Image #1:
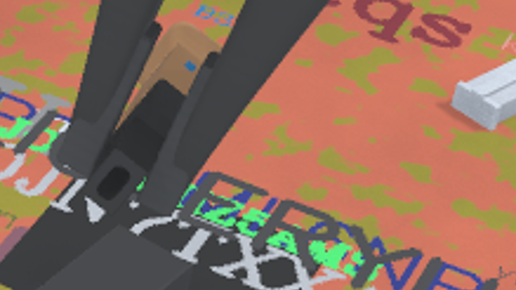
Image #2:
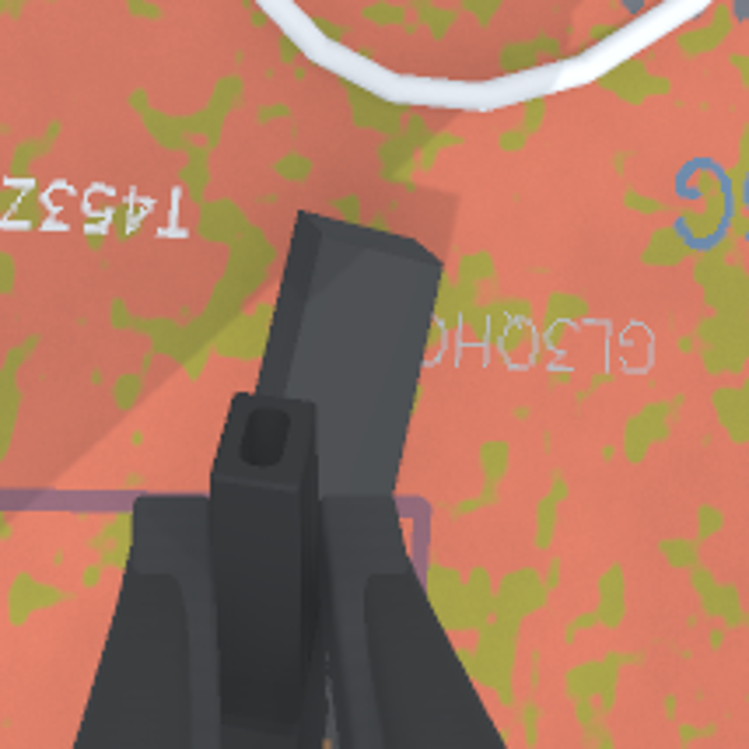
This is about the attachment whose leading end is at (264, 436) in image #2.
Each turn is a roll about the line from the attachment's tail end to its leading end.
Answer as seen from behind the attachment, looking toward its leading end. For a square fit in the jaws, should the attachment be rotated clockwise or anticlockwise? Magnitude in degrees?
Clockwise, 13.2°

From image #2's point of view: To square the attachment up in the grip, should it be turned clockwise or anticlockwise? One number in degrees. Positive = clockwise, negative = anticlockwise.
-13.2

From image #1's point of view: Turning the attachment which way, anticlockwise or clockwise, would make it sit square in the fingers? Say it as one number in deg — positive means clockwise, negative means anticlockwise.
-13.2
